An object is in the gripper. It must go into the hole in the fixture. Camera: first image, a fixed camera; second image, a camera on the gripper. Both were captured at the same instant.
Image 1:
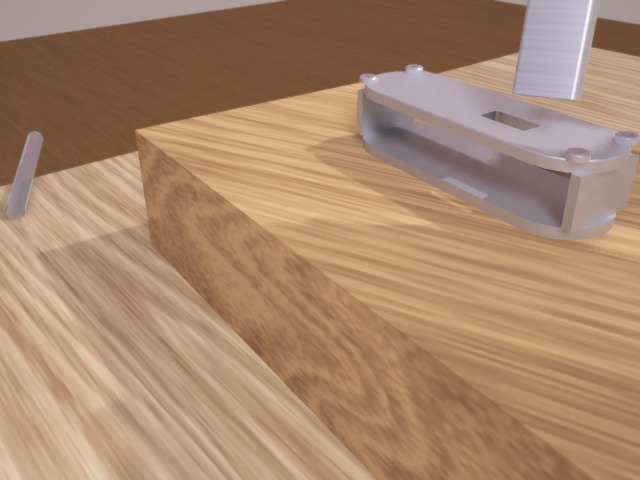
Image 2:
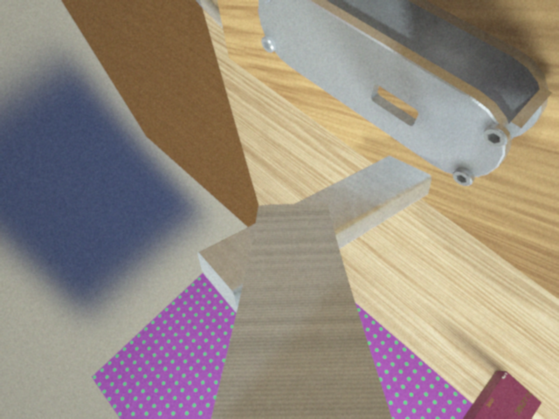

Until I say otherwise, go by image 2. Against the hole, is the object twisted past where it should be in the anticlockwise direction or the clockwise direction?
anticlockwise
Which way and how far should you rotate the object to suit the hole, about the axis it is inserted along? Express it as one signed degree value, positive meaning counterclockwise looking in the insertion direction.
-21°
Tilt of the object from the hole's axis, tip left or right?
Right
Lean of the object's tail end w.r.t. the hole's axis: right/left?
Left
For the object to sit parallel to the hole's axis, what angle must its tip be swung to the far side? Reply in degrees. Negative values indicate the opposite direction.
-13
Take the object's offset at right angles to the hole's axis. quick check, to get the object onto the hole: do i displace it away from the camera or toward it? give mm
toward the camera, 3.5 mm
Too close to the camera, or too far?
Too far.
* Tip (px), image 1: (545, 97)
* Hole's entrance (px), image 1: (509, 120)
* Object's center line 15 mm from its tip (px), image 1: (556, 38)
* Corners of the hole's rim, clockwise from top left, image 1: (479, 115), (496, 110), (541, 125), (523, 131)
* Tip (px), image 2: (406, 174)
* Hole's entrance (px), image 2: (393, 105)
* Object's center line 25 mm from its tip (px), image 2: (349, 207)
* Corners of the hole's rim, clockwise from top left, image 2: (374, 82), (419, 111), (412, 127), (370, 99)
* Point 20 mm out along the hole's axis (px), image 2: (352, 144)
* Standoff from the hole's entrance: 12.6 mm
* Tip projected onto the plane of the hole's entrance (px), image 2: (430, 149)
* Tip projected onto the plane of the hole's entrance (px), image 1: (538, 142)
